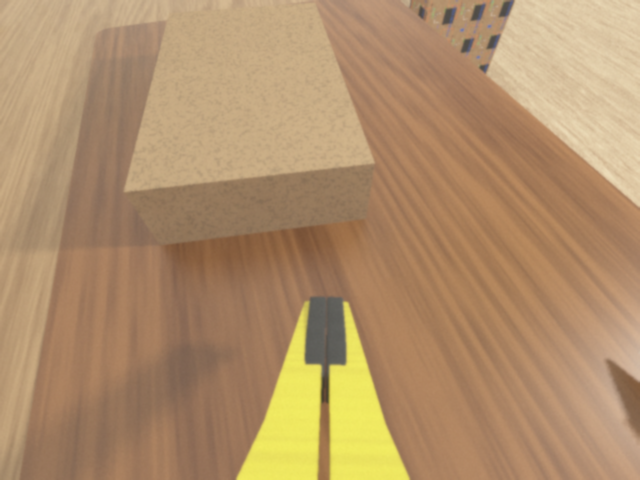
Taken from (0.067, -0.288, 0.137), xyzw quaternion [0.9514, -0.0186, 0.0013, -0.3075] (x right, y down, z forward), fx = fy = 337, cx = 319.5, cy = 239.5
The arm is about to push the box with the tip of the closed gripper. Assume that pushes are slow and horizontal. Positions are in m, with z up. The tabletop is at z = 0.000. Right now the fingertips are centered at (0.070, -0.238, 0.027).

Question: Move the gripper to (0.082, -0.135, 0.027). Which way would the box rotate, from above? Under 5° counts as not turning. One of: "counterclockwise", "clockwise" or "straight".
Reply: counterclockwise
